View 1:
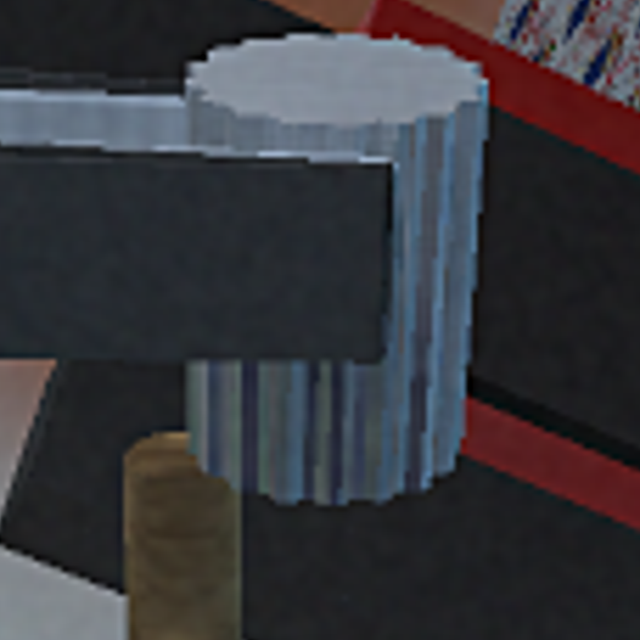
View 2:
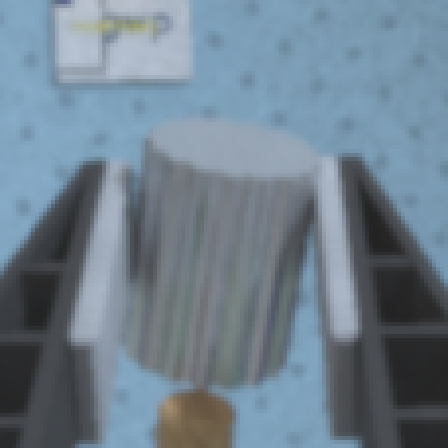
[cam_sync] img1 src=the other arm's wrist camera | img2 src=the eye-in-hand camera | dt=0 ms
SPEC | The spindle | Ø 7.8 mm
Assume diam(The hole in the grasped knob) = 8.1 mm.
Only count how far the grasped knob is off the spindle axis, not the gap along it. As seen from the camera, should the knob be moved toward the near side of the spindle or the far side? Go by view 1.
far
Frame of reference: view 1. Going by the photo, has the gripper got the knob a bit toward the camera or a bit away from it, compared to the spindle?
A bit toward the camera, 2 mm.
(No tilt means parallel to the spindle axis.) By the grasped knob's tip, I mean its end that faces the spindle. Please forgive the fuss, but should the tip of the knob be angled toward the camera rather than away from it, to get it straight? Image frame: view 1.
Yes
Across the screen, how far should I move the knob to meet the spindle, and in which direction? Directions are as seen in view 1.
9 mm to the left
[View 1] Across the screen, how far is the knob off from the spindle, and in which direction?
9 mm to the right
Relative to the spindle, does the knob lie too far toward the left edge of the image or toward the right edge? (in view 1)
It lies too far toward the right edge.
